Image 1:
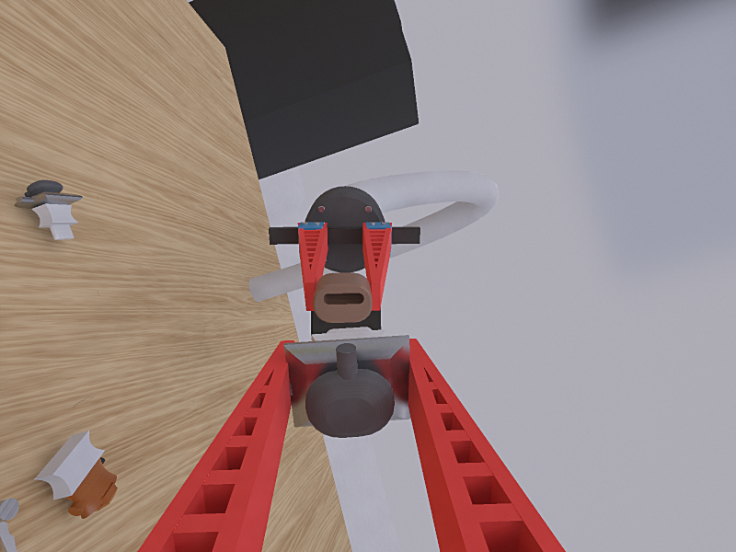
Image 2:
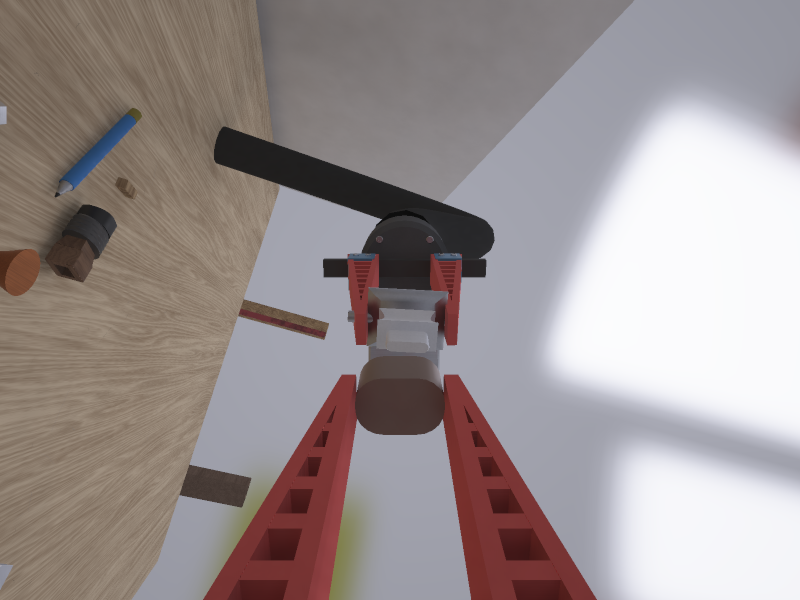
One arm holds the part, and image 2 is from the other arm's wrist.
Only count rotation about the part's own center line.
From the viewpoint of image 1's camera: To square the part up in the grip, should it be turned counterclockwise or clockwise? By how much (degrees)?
clockwise, 3.2 degrees
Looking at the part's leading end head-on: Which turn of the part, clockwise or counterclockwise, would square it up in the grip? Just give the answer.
counterclockwise
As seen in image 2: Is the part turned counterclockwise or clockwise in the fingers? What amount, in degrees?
clockwise, 3.2 degrees
